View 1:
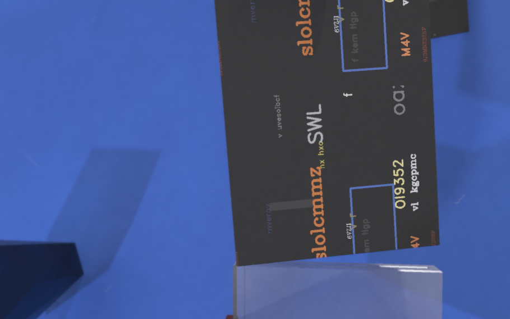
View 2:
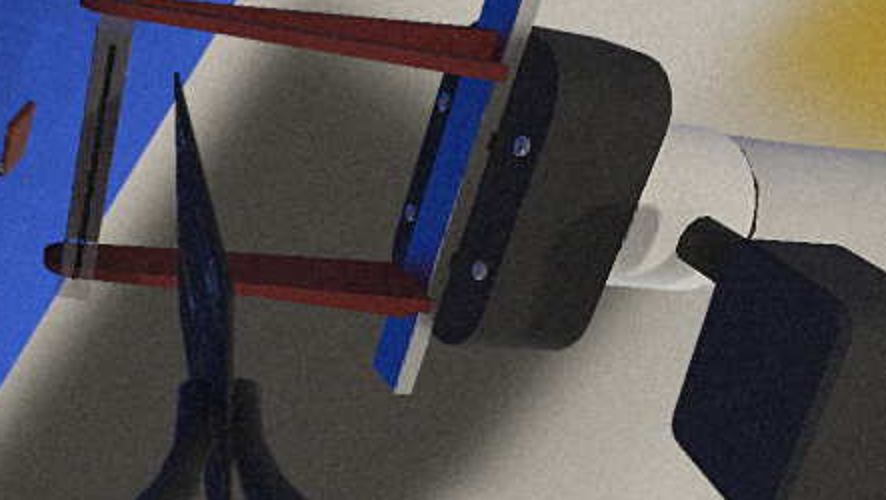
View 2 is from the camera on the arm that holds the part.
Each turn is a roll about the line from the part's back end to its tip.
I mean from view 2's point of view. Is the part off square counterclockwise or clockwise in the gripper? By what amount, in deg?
Clockwise, 1°
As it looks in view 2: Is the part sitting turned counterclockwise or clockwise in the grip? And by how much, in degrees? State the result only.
Clockwise, 1°
